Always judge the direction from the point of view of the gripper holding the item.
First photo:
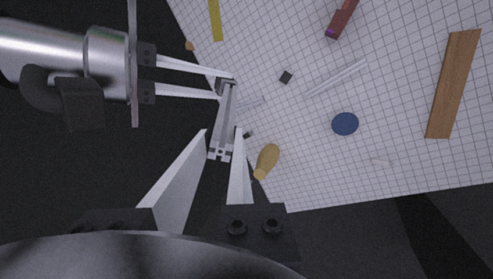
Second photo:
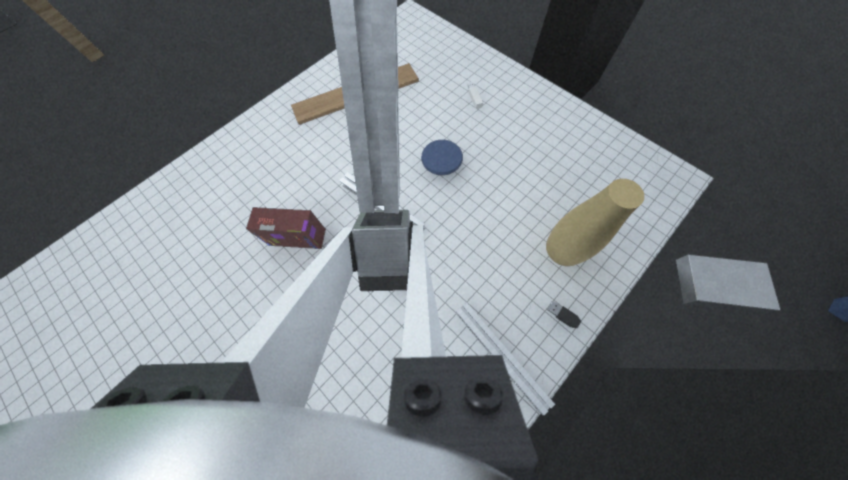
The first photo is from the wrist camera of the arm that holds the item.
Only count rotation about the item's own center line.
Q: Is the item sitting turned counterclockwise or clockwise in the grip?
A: clockwise

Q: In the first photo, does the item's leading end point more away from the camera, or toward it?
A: away
